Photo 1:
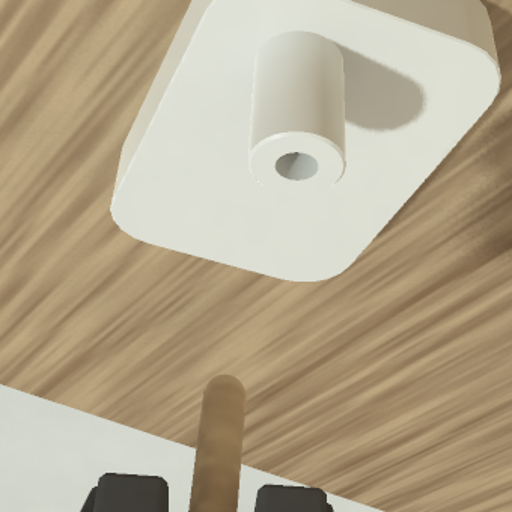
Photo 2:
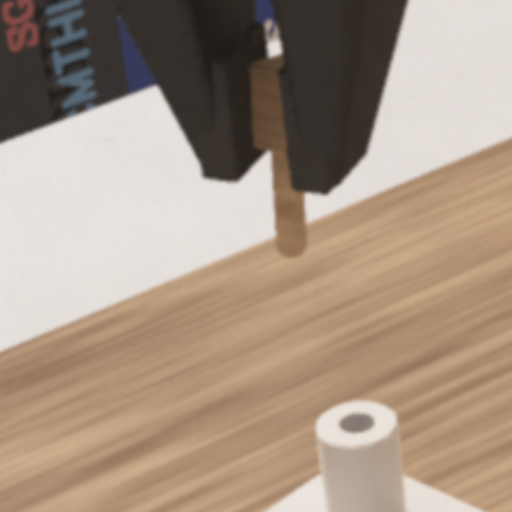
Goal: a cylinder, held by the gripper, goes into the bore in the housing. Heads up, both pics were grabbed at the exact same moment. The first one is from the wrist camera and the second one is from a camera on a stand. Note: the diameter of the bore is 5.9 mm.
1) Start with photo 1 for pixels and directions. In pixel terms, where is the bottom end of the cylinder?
[226, 379]

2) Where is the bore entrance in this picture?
[296, 166]

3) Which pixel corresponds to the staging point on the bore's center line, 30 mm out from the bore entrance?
[292, 373]

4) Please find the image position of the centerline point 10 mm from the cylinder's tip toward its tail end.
[218, 460]

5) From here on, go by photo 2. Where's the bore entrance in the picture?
[356, 423]

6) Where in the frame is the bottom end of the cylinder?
[292, 257]

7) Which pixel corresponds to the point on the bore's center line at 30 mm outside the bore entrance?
[339, 261]

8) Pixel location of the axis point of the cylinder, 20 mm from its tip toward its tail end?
[285, 134]

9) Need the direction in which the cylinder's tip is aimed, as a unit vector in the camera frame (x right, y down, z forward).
[0.06, 0.92, 0.38]

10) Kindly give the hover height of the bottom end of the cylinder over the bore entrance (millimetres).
30

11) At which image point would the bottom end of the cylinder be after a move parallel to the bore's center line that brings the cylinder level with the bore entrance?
[311, 420]

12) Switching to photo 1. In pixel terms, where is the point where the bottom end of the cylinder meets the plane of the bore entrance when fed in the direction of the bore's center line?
[242, 169]

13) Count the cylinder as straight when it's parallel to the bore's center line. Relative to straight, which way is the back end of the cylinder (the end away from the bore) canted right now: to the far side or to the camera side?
Camera side

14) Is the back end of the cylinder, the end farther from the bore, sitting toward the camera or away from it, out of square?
Toward the camera

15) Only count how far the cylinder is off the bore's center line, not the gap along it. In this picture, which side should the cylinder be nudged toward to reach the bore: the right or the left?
It should be nudged toward the right.

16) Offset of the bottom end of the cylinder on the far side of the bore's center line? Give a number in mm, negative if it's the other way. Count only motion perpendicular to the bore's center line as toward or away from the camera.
1

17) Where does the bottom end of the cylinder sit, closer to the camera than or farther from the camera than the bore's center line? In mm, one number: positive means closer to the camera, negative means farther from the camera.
-1

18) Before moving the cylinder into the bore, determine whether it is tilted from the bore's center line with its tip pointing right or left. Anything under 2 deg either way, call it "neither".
neither

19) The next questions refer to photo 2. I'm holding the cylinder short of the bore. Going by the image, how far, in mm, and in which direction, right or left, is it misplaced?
7 mm, left
